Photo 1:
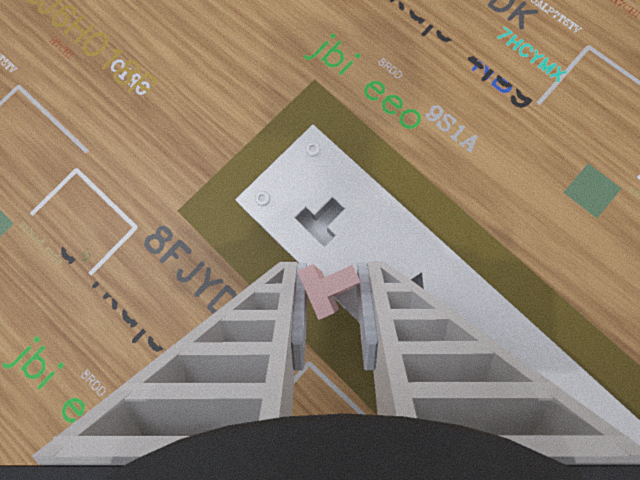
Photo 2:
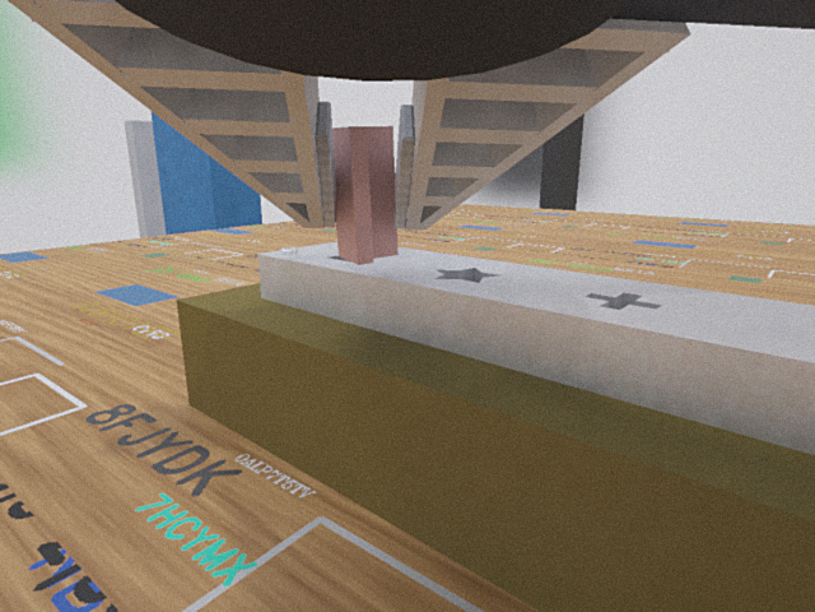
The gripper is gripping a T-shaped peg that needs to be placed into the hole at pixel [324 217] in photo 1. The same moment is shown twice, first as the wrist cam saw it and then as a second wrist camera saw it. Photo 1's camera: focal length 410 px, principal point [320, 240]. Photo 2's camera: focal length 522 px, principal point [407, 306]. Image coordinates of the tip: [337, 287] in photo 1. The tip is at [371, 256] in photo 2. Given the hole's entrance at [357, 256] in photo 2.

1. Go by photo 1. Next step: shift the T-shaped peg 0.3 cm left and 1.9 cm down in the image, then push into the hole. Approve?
No. That move goes the wrong way. Swing the T-shaped peg's rear end 2° right and 2° up in the image, pivoting on its tip. Twist it 22° counterclockwise, as seen from its rear end. Move the T-shaped peg 0.3 cm left and 1.9 cm up in the image. Then slide it straight in.
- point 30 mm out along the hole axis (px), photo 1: [319, 183]
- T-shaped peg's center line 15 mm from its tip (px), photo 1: [334, 285]
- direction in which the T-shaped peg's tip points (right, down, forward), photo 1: [0.08, 0.14, 0.99]
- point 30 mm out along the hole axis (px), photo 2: [353, 126]
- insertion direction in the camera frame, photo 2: [0.00, 0.96, 0.27]
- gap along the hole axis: 0.3 cm
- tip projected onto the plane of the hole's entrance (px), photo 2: [371, 273]
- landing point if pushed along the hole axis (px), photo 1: [337, 287]
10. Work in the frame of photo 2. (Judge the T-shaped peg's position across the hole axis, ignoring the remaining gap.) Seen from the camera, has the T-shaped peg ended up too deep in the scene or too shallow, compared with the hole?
Too shallow
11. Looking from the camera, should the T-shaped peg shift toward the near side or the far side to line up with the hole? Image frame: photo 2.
Far side
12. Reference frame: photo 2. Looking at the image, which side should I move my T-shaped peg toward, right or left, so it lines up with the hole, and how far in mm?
Left, 3 mm
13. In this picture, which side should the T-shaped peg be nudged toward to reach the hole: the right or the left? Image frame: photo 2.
It should be nudged toward the left.
